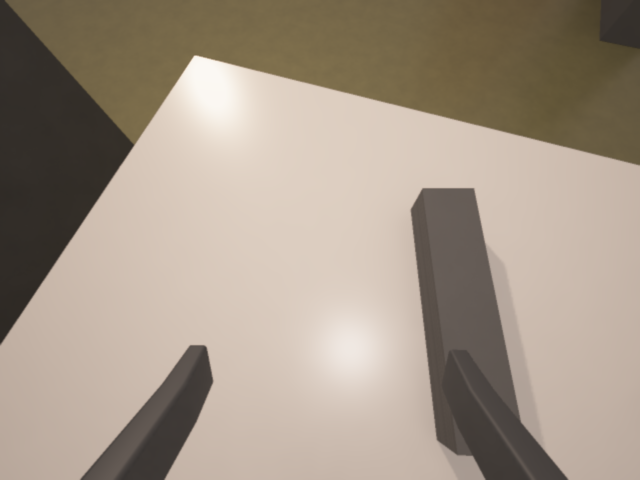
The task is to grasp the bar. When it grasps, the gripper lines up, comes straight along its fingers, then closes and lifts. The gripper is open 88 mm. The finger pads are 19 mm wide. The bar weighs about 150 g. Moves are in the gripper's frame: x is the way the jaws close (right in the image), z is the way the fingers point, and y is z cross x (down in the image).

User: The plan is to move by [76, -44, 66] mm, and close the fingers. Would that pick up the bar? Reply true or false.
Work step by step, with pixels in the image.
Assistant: Open fingertips: [391, 202] and [567, 203]
Their height above the table: 71 mm
Way in: clear.
Between the pads: nothing. They close 47 mm to the side of it.
Answer: false
